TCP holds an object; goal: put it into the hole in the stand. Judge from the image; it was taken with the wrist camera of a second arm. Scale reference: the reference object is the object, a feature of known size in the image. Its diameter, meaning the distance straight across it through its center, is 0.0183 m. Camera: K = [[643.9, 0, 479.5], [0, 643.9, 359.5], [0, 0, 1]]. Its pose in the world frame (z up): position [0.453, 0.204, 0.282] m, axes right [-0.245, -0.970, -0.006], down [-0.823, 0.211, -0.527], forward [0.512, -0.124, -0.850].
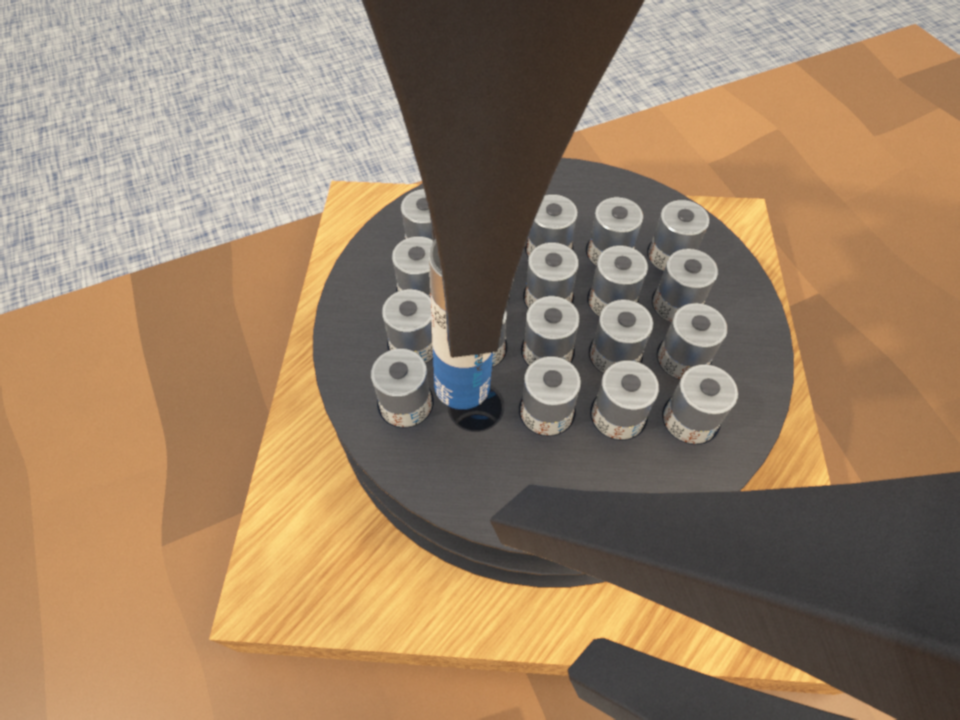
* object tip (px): (462, 385)
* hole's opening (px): (476, 406)
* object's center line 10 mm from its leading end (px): (462, 369)
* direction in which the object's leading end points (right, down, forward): [-0.04, 0.53, 0.85]
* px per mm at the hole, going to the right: 2.8
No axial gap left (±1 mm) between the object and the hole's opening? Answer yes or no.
no
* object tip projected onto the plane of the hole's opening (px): (463, 411)
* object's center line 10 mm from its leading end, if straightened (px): (461, 369)
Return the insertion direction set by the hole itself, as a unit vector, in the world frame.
[0.00, 0.00, -1.00]
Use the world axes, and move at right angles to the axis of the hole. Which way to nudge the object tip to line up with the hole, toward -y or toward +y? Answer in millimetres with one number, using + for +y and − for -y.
-4.8
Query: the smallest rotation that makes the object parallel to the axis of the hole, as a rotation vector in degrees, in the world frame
[-2, 0, 0]
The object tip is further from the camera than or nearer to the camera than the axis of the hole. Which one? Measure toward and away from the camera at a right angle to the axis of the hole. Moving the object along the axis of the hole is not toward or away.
nearer
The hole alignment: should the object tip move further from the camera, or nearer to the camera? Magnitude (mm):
2.0 mm further
